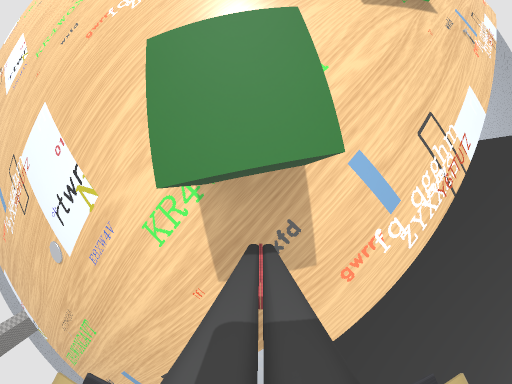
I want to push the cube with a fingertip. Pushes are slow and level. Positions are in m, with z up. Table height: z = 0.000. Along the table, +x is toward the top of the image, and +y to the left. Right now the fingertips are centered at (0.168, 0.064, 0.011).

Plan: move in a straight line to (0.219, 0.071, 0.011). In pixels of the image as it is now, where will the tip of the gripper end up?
(248, 155)

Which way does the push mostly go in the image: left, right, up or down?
up

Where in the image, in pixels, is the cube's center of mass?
(240, 108)

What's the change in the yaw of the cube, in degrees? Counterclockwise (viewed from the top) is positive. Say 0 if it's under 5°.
0
